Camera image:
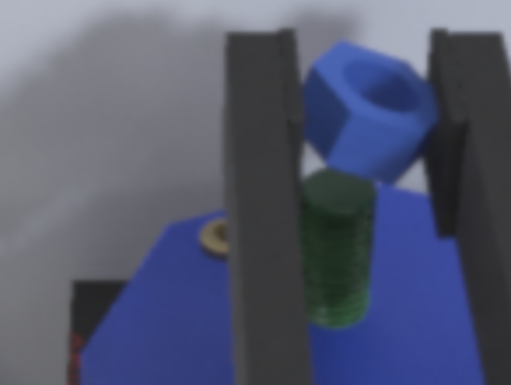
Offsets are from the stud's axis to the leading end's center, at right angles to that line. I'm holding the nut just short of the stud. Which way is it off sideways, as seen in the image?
Right.

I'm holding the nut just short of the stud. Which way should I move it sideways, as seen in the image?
Left.

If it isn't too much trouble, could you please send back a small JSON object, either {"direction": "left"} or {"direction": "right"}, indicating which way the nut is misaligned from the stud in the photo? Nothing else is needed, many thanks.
{"direction": "right"}

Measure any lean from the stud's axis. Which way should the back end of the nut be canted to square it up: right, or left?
It should be canted left.

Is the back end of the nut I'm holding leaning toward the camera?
No.
